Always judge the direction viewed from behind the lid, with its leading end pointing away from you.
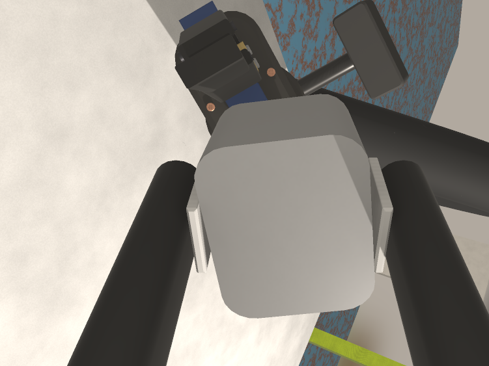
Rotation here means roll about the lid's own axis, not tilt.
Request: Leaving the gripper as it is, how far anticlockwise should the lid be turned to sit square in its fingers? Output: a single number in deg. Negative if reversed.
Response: -7

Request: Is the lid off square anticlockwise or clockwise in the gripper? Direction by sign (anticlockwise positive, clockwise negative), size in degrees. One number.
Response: 7
